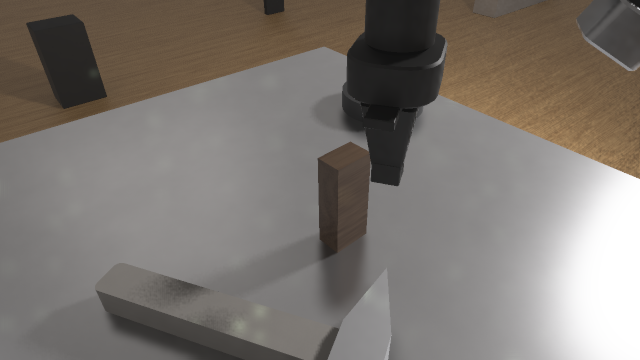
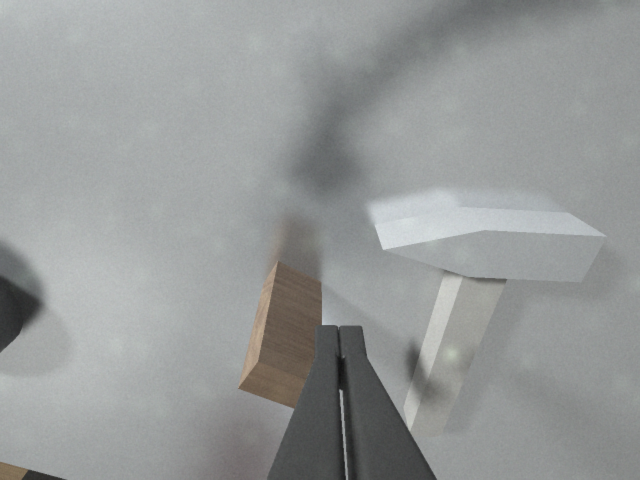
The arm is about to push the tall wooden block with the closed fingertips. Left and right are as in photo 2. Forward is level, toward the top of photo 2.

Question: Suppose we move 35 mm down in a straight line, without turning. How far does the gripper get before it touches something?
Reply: All the way
